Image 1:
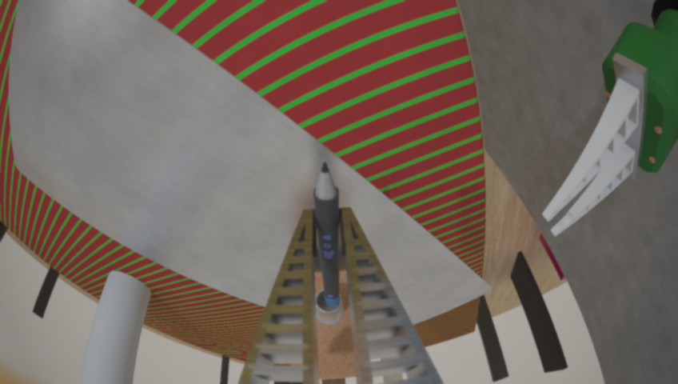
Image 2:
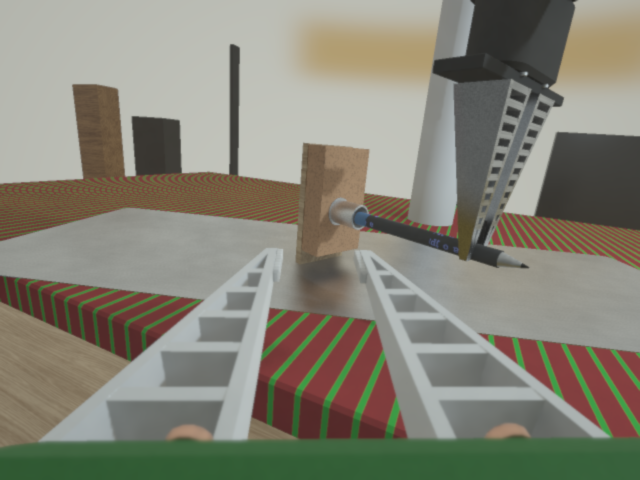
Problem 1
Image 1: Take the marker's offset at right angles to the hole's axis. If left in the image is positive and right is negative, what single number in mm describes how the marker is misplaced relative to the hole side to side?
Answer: -3.1 mm
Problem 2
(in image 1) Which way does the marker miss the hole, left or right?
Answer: right
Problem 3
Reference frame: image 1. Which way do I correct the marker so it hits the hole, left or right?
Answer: left
